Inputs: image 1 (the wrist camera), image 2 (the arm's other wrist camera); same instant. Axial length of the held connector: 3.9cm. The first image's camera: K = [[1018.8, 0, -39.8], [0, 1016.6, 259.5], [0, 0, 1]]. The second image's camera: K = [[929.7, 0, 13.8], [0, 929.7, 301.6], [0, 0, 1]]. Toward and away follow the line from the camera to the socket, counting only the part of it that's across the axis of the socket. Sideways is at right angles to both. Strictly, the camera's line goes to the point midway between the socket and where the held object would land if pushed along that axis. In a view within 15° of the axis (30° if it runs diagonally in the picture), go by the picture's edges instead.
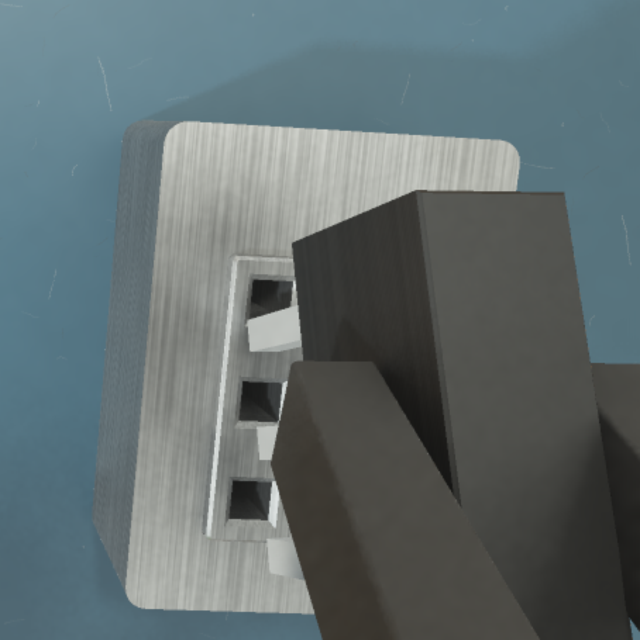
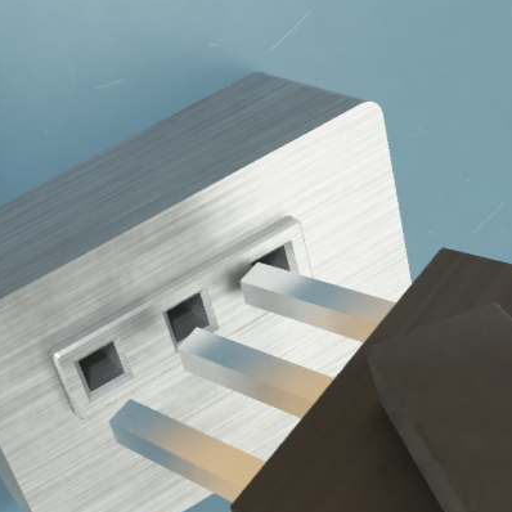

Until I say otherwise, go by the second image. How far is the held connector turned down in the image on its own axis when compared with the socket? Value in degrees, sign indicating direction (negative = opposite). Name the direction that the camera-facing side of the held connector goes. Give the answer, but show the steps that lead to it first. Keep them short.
Across its leading end, its midline runs from (113, 432) to (260, 273)
Matched to the socket, that would run from (111, 427) to (261, 278)
So it's rolled about 3° down in the image
=> 3

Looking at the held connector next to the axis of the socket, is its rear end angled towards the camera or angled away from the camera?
Away

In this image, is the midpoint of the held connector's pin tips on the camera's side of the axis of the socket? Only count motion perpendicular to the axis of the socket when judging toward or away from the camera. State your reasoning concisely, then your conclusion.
The second image: leading end at (190, 348), socket at (191, 320)
The first image: leading end at (273, 443), socket at (262, 403)
Let g be the gap along the axis, d the offset away from the second image's camera, and s the offset downward in the second image
s ≈ 2.6 mm
In the second image it looks 1.8 mm out along the axis: 0.64 g + 0.77 d - 0.01 s = 1.8
In the first image it looks 2.7 mm across the axis (down is positive): -0.89 d + 0.45 s = 2.7
Solving: g = 4.9 mm, d = -1.7 mm
=> Yes

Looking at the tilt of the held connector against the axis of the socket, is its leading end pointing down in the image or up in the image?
Down

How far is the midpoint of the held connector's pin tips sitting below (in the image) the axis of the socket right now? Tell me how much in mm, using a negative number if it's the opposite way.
2.6

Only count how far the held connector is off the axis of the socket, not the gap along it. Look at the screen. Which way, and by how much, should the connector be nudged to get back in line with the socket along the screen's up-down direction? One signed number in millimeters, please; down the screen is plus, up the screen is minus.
-2.6 mm
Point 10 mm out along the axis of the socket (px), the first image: (295, 430)
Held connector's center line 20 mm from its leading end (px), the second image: (353, 412)
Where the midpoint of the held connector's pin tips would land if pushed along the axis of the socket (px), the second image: (168, 331)
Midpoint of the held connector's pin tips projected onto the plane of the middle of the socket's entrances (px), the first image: (258, 429)

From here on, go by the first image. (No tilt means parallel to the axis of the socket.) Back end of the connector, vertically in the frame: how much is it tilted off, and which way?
19°, up

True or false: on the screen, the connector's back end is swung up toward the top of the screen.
True
